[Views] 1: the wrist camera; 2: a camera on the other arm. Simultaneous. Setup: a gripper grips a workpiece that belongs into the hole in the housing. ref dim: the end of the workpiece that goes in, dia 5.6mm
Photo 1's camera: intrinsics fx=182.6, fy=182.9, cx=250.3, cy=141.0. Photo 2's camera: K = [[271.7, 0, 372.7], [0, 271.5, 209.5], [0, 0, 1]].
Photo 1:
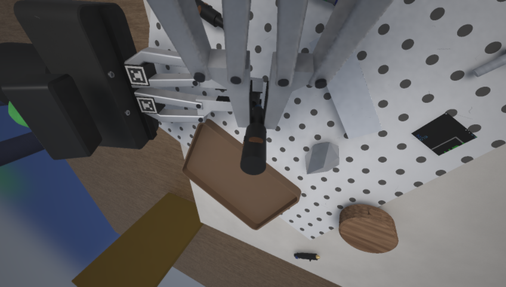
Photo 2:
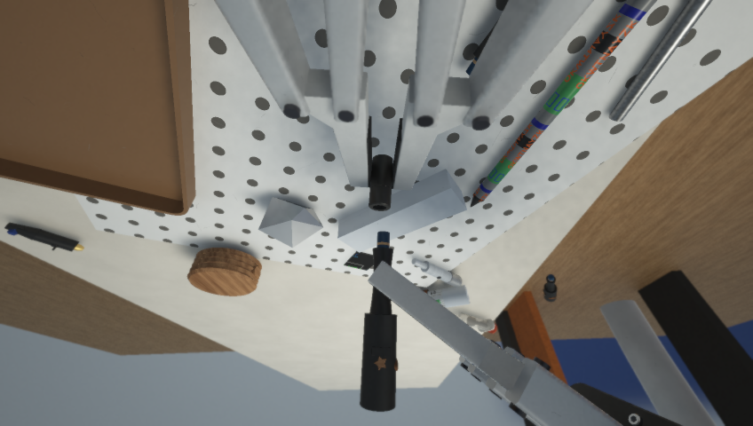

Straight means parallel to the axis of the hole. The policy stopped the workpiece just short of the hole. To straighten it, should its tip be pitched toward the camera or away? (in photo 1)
Its tip should be pitched toward the camera.

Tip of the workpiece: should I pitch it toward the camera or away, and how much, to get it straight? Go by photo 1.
Toward, 2°

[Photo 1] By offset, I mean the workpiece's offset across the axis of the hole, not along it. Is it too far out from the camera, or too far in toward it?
Too far in toward the camera, 3.1 mm.

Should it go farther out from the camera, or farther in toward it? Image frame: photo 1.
Farther out from the camera, 3.1 mm.

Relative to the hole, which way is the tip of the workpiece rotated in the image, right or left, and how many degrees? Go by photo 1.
Left, 2 degrees

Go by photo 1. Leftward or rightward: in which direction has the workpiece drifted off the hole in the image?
Rightward
